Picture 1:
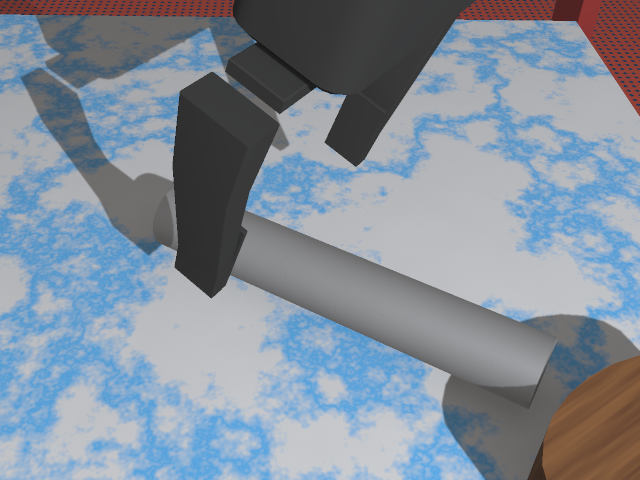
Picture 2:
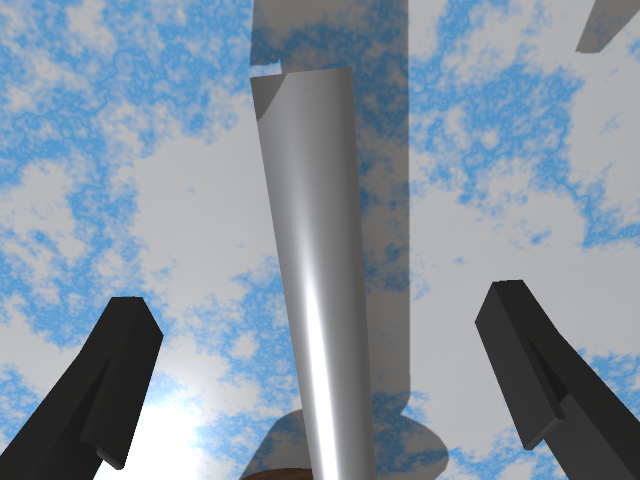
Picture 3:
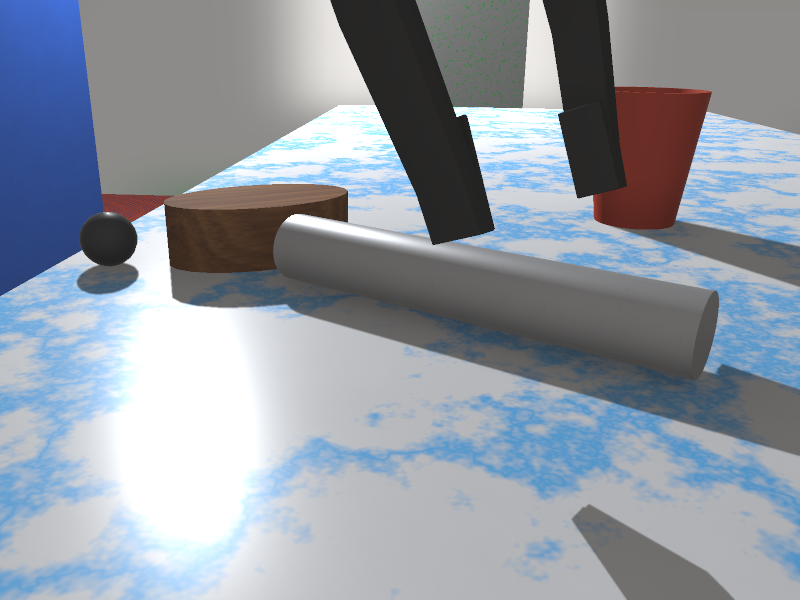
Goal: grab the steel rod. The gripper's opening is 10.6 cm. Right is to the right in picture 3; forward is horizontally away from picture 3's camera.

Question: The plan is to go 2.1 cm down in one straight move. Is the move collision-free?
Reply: Yes.
